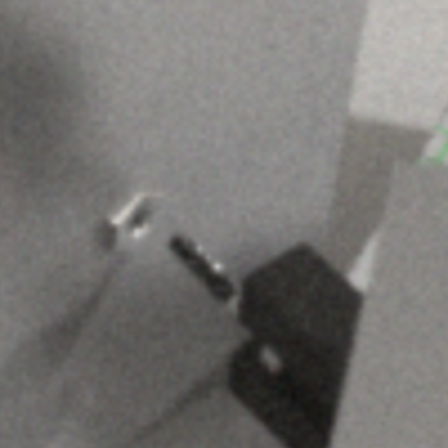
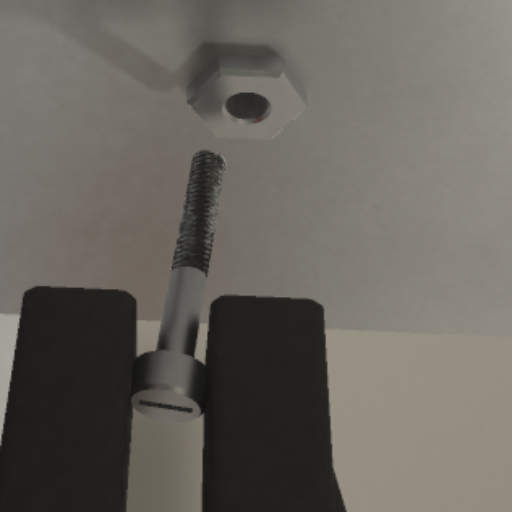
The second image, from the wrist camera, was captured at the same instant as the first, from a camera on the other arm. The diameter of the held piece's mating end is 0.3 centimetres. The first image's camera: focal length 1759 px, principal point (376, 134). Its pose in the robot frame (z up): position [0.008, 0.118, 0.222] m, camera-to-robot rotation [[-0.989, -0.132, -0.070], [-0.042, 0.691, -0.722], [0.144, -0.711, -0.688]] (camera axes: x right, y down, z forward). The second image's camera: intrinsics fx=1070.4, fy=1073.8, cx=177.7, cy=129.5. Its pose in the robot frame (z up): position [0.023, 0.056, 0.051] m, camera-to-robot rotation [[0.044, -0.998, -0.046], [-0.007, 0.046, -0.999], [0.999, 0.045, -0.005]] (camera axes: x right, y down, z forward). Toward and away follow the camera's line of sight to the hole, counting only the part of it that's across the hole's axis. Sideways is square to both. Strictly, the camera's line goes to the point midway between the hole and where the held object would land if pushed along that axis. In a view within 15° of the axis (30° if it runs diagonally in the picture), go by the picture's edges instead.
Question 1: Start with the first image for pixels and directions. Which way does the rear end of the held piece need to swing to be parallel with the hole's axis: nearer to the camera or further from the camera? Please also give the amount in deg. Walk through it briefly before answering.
Leading end at (175, 238)
10 mm back along its center line: (225, 290)
If it were straight, that would be at (228, 284)
The difference has a component of 3.0 px further from the camera
At about 3.43 px/mm, that's 3.0 / 3.43 = 0.9 mm
Its rear end leans asin(0.9 / 10) = 5° that way, so its leading end points nearer to the camera
Answer: nearer, 5 degrees
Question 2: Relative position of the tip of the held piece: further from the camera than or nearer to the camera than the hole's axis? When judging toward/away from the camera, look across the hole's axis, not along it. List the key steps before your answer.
The first image: leading end at (175, 238), hole at (140, 222)
The second image: leading end at (209, 160), hole at (246, 108)
Let g be the gap along the axis, d the offset away from the first image's camera, and s the offset downward in the first image
s ≈ -1.4 mm
In the first image it looks 4.7 mm out along the axis: 0.87 g + 0.49 d = 4.7
In the second image it looks -3.2 mm across the axis (right is positive): -0.88 d - 0.48 s = -3.2
Solving: g = 2.9 mm, d = 4.4 mm
Answer: further
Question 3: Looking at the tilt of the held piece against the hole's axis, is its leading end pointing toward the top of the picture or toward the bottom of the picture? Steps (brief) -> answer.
Leading end at (175, 238)
10 mm back along its center line: (225, 290)
If it were straight, that would be at (228, 284)
The difference has a component of 6.7 px toward the bottom of the picture
At about 7.98 px/mm, that's 6.7 / 7.98 = 0.8 mm
Its rear end leans asin(0.8 / 10) = 5° that way, so its leading end points toward the top of the picture
Answer: up
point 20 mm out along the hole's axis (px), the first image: (248, 317)
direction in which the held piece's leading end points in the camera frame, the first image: [-0.68, -0.65, 0.35]
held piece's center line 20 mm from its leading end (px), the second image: (171, 370)
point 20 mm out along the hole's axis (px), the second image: (247, 319)
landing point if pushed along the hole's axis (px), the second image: (210, 133)
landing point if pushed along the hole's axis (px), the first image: (160, 225)
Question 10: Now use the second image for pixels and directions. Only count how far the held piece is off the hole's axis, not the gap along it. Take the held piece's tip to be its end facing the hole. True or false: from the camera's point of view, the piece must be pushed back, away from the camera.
False
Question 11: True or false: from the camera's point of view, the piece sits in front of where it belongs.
False
